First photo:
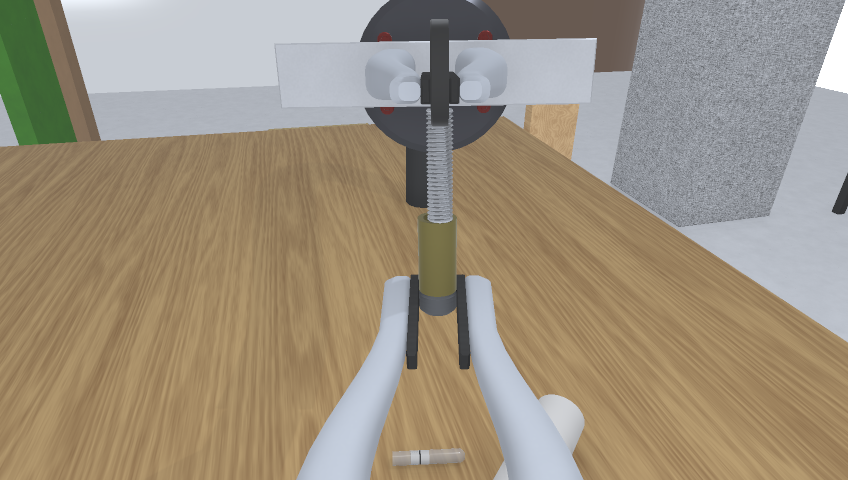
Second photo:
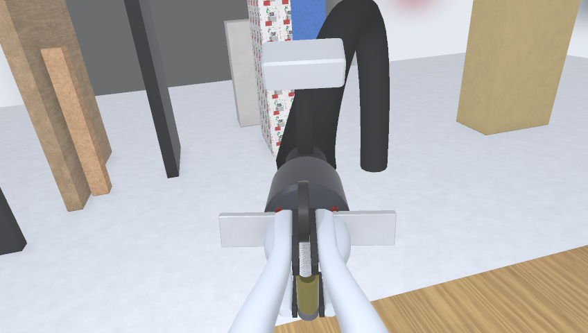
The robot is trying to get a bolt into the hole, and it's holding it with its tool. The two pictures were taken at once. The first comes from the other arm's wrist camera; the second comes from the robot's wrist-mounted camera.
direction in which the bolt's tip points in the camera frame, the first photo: [0.02, 0.94, 0.35]
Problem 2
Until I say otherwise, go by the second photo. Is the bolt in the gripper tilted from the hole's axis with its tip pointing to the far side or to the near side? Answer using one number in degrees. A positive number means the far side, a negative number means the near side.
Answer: 0
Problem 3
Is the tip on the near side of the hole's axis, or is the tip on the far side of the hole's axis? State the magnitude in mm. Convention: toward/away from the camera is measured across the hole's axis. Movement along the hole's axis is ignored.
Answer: 2 mm to the far side
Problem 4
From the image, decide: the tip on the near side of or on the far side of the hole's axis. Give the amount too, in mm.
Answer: 2 mm to the far side
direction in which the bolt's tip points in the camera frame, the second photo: [0.04, 0.83, 0.56]
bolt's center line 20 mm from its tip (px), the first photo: (439,131)
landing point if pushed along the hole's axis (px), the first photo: (440,220)
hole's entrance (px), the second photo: (307,276)
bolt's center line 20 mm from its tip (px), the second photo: (304,235)
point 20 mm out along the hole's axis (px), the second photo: (306,239)
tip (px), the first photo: (440,219)
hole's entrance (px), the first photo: (437,217)
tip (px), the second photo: (305,271)
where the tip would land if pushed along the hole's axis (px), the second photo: (305,271)
